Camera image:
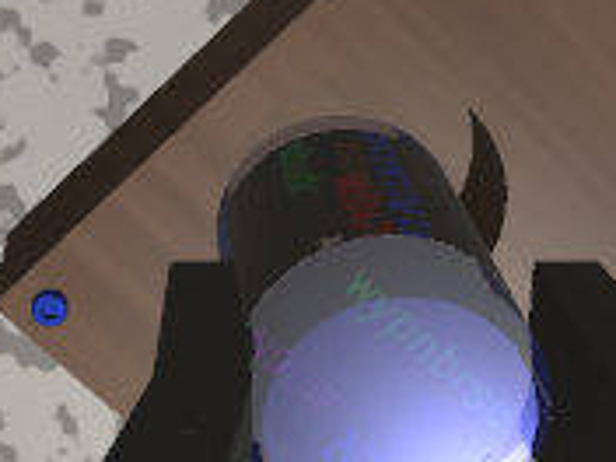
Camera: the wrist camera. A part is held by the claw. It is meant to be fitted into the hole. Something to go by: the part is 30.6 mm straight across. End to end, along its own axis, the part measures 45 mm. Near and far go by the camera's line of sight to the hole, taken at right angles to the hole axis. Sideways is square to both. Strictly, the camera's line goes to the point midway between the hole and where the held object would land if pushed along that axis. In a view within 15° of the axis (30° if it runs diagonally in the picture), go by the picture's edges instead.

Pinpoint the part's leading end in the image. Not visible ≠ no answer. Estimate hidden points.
[334, 221]
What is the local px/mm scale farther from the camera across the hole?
7.0
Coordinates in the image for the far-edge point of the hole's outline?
[408, 322]
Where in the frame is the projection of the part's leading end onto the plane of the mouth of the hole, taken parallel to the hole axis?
[329, 206]
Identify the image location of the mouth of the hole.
[366, 204]
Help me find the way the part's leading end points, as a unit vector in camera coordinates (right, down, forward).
[-0.01, -0.26, 0.96]
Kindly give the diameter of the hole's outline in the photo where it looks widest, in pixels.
282 px
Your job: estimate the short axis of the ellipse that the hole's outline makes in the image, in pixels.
256 px
